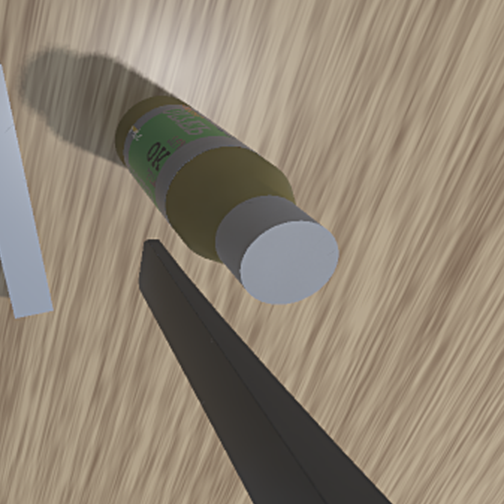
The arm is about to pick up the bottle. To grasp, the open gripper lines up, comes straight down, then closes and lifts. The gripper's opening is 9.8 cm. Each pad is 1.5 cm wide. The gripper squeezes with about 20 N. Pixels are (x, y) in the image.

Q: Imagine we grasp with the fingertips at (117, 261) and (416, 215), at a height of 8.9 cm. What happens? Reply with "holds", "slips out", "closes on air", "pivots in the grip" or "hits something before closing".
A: holds
